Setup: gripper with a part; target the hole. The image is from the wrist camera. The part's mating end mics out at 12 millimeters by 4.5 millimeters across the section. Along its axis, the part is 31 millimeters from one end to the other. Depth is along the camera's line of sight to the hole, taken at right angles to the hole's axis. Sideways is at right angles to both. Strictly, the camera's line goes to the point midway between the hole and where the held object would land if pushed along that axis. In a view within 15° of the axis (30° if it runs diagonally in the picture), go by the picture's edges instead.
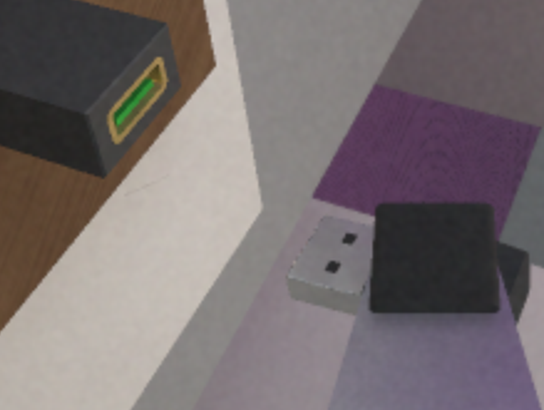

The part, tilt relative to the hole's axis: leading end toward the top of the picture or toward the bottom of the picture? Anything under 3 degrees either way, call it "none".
down
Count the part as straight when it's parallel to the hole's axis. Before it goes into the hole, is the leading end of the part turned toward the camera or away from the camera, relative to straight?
away
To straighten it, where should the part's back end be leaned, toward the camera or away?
It should be leaned away from the camera.
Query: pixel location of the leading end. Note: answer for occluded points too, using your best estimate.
(307, 255)
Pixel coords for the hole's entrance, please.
(138, 99)
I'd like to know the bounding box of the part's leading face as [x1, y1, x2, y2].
[284, 213, 328, 299]
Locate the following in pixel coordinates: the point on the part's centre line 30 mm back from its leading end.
(509, 305)
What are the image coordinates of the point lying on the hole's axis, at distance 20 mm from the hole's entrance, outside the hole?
(250, 131)
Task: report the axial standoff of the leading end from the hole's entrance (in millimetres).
35 mm
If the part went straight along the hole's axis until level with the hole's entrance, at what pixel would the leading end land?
(103, 189)
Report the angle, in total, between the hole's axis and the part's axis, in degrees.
6 degrees
